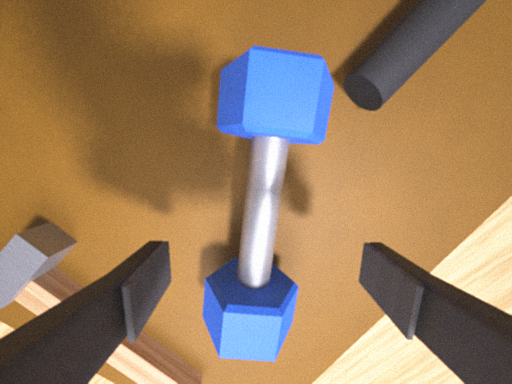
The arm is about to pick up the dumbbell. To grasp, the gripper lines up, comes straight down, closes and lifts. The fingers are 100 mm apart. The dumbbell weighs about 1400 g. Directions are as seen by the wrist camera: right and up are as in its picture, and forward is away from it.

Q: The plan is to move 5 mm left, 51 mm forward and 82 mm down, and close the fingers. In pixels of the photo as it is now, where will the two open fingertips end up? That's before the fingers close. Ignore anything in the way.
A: (192, 344) and (320, 343)

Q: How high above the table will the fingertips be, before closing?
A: 31 mm

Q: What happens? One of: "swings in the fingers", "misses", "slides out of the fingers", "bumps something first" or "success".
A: misses

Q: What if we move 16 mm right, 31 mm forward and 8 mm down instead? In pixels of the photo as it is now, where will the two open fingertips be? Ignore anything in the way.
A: (213, 257) and (359, 258)

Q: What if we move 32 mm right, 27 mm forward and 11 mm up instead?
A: (238, 230) and (387, 232)

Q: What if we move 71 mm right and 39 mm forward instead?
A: (294, 242) and (430, 243)
